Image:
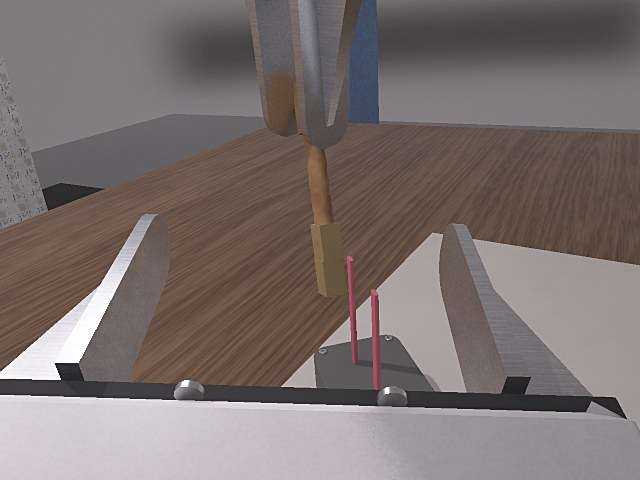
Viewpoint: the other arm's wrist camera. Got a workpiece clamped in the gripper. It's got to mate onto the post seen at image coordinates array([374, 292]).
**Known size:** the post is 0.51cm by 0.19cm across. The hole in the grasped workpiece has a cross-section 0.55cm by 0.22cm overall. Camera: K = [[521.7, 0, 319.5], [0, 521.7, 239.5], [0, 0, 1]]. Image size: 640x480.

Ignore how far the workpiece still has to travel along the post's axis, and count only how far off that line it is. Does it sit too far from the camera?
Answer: No.

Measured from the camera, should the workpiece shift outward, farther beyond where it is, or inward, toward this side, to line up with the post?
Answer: Outward

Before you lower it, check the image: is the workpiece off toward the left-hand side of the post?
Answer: Yes

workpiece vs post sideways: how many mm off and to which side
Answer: 16.3 mm, left

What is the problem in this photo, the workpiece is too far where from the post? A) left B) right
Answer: A

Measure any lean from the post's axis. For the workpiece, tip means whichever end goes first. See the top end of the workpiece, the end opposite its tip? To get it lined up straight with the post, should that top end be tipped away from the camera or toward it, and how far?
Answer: Toward the camera, 19 degrees.

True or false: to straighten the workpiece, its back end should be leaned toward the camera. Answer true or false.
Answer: true

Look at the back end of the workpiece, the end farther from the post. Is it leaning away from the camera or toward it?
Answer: Away

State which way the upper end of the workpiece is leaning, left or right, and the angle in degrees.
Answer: Left, 4 degrees

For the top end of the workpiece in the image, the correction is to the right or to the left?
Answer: right

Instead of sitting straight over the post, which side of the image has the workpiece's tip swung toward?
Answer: Right
